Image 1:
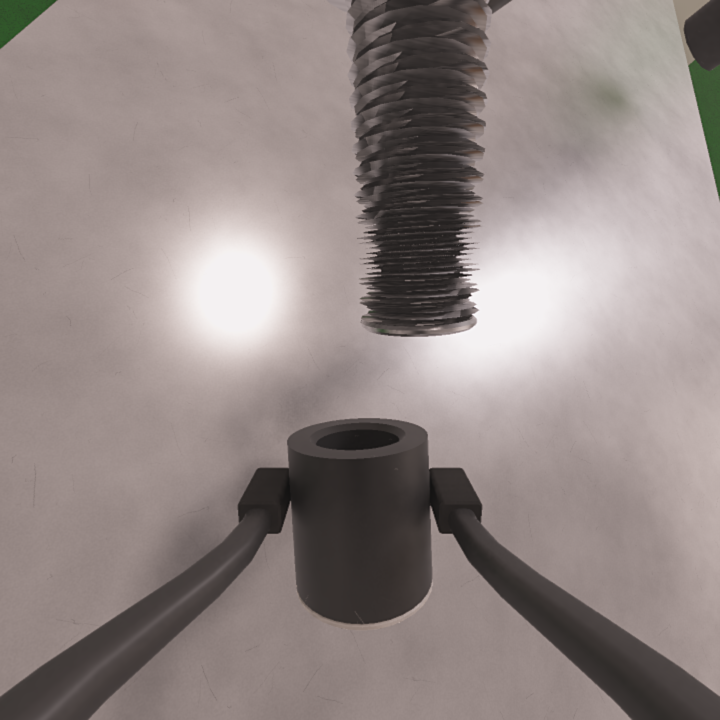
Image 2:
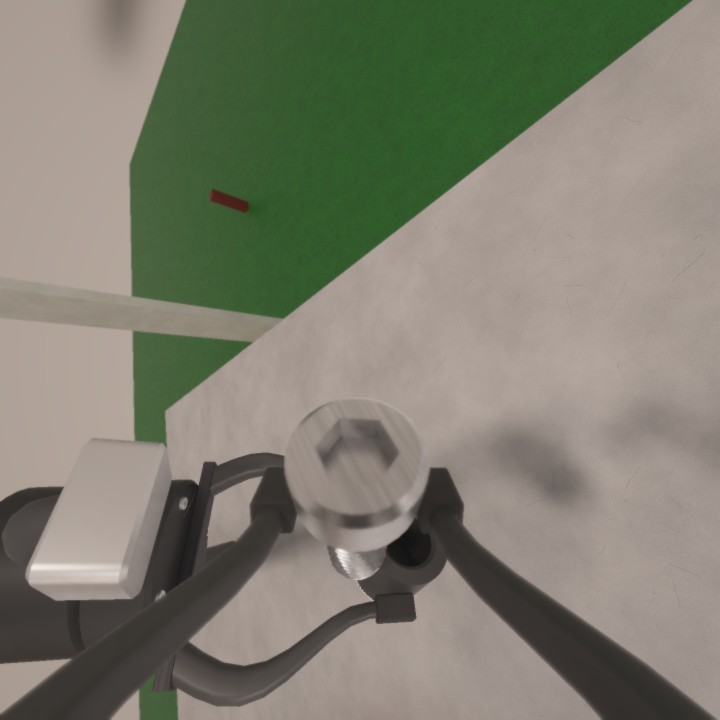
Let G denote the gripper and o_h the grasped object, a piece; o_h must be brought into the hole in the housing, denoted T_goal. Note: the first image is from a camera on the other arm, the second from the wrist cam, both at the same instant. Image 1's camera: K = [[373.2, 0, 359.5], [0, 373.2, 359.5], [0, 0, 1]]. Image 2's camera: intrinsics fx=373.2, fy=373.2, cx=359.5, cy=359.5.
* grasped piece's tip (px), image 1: [417, 325]
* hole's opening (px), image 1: [357, 434]
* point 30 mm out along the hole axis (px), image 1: [351, 315]
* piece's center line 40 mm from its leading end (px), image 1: [417, 44]
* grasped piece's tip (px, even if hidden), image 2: [356, 548]
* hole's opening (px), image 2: [408, 538]
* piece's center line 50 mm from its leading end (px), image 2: [357, 483]
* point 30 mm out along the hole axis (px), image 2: [432, 510]
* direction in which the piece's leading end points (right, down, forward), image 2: [-0.01, 0.68, 0.73]
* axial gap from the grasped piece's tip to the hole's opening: 26.6 mm
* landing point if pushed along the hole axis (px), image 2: [343, 570]
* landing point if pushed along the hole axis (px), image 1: [422, 477]
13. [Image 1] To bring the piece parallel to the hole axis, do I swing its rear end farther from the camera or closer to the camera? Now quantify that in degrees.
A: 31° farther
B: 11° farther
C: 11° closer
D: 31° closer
B
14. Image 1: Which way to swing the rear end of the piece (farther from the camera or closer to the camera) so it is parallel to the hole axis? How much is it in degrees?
farther, 11°
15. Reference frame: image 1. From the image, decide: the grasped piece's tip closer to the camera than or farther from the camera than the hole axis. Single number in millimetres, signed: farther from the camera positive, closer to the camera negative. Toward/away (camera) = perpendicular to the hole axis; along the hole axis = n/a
-28.0
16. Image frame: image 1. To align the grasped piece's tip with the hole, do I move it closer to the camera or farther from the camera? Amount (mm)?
farther, 28.0 mm
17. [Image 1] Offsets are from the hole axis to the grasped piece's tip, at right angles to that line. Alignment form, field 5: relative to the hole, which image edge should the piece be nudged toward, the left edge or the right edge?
Left edge
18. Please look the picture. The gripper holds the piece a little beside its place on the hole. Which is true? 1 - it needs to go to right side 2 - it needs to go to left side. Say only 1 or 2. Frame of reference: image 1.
2
